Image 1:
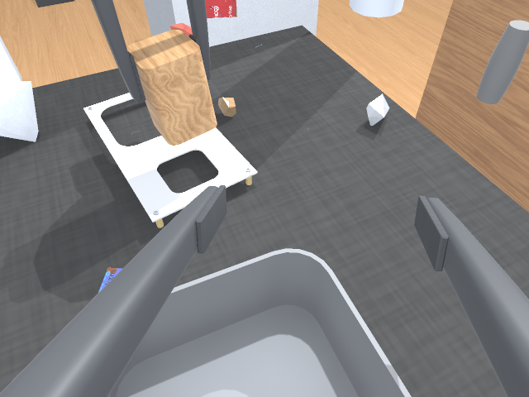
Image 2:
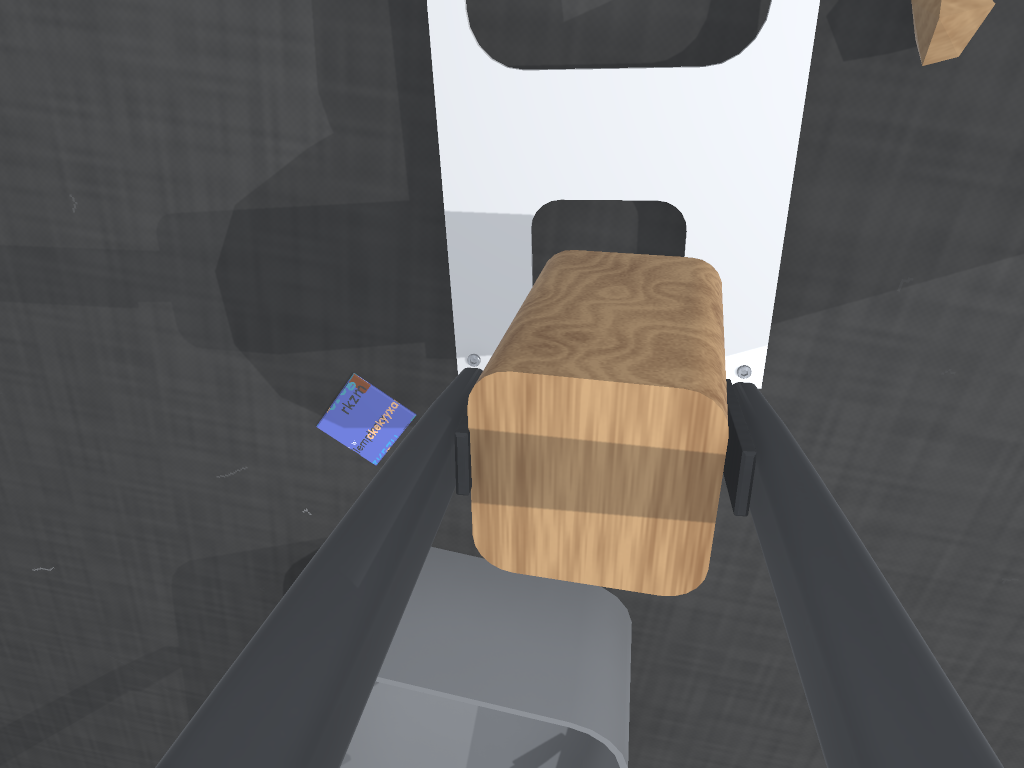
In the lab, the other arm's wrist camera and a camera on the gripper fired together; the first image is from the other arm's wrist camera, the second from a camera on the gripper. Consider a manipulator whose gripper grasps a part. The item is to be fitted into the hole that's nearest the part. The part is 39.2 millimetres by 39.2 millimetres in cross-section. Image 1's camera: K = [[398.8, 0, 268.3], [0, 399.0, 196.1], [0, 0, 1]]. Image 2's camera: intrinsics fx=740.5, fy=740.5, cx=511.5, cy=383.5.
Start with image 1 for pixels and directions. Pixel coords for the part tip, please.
[185, 123]
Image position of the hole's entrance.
[187, 169]
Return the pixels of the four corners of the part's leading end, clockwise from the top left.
[151, 121], [197, 101], [220, 125], [171, 148]
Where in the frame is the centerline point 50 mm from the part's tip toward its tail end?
[166, 61]
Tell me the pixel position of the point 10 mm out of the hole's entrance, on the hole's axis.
[185, 160]
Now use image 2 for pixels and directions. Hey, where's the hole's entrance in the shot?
[606, 274]
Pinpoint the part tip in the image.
[625, 337]
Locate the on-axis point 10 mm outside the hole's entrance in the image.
[604, 288]
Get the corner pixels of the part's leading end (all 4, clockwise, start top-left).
[542, 247], [726, 259], [704, 420], [540, 403]
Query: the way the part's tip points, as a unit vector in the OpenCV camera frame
[0.23, -0.46, 0.86]
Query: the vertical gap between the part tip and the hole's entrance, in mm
43 mm
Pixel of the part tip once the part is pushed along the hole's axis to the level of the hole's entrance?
[630, 268]
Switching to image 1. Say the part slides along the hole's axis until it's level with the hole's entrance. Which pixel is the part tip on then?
[193, 165]
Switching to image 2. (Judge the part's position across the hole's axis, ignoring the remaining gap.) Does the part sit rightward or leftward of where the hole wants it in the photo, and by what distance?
Rightward, 6 mm
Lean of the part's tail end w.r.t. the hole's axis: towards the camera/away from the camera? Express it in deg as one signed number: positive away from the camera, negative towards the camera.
-2.0
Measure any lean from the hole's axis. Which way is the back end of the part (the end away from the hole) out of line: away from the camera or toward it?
Toward it
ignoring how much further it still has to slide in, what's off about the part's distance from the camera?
it's too close
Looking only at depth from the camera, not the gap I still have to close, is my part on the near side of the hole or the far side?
It's on the near side.
